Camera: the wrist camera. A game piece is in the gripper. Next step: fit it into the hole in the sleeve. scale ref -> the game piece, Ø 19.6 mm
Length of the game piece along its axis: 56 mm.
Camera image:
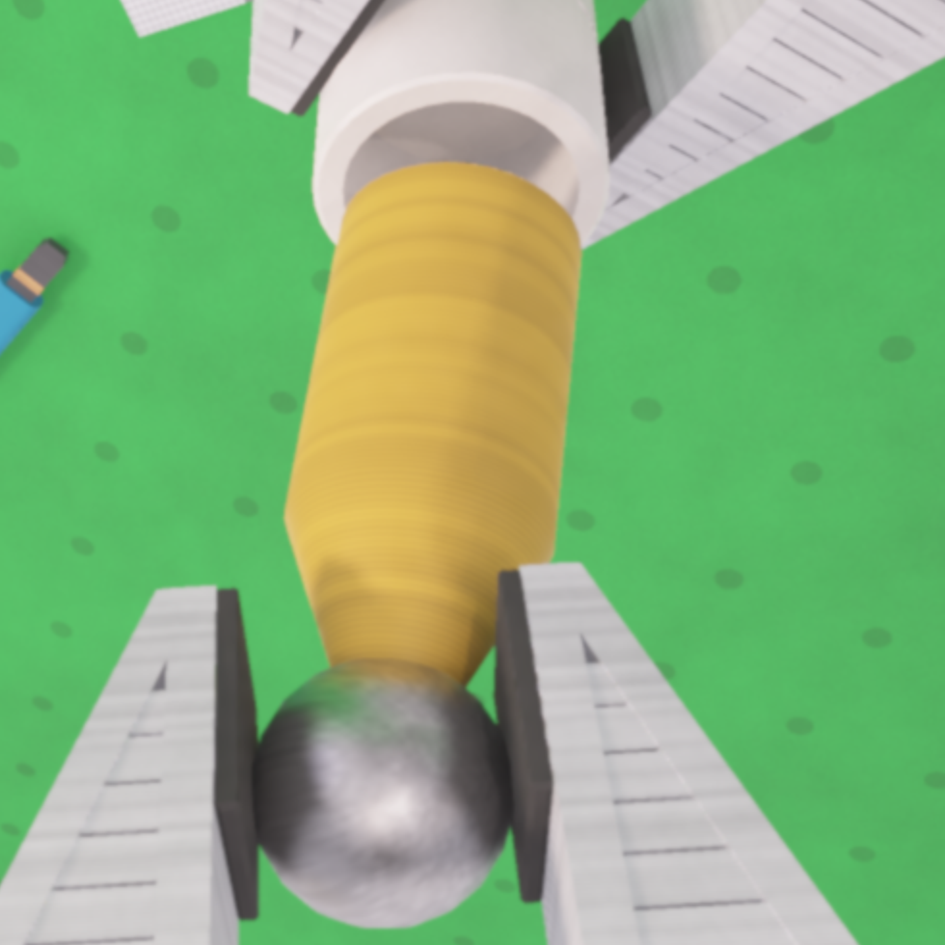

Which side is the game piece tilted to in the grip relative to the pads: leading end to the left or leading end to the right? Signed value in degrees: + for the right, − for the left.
+12
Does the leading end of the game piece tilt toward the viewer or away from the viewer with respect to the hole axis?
Toward
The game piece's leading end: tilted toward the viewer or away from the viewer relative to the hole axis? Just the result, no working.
Toward
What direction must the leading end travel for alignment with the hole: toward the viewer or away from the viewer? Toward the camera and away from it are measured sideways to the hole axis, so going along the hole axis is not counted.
Away
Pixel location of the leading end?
x=460, y=240
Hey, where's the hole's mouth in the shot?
x=460, y=194
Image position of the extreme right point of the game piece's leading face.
x=575, y=248
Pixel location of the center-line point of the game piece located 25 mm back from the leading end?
x=422, y=506
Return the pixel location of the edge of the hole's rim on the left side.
x=342, y=197
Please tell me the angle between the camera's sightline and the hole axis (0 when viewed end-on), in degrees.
43
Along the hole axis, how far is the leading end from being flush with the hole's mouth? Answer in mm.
8.4 mm
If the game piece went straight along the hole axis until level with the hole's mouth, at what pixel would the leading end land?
x=459, y=170
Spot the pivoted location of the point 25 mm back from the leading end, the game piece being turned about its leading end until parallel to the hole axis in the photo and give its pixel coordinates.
x=461, y=486
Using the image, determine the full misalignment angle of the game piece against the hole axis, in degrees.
9
